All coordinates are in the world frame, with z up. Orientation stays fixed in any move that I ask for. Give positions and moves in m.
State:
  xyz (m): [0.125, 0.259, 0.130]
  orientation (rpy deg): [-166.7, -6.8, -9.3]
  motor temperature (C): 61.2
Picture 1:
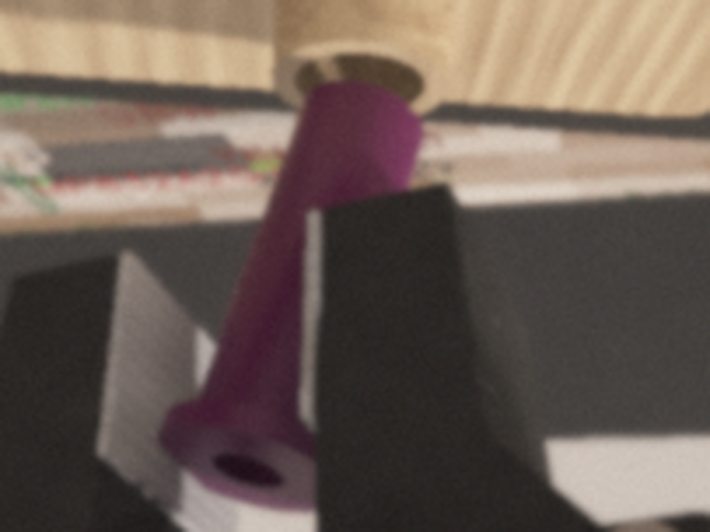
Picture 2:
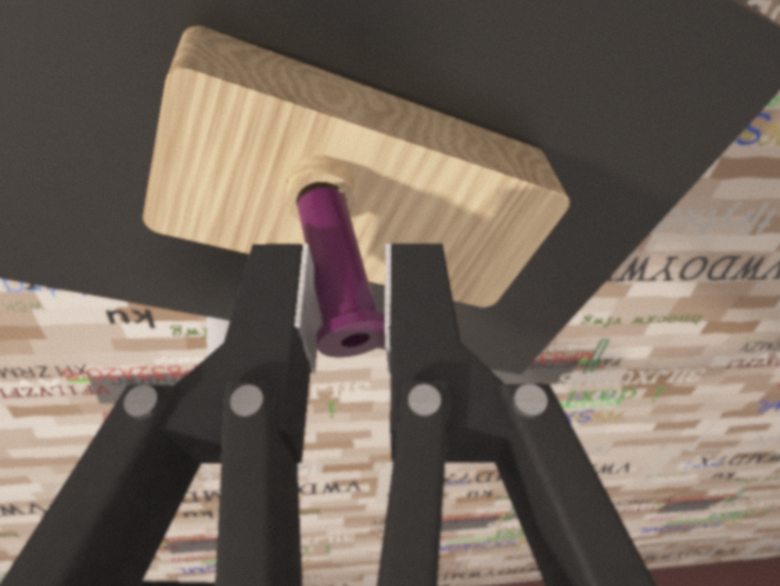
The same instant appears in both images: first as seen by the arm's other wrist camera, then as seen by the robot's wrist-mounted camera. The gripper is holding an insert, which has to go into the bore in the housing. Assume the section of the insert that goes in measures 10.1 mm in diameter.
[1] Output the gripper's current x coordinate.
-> 0.125
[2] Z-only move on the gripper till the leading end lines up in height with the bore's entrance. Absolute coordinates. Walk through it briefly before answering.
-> Now at [0.125, 0.259, 0.130]
Move by [0.000, 0.000, -0.003]
x: 0.125 + 0.000 = 0.125
y: 0.259 + 0.000 = 0.259
z: 0.130 - 0.003 = 0.127
So: [0.125, 0.259, 0.127]
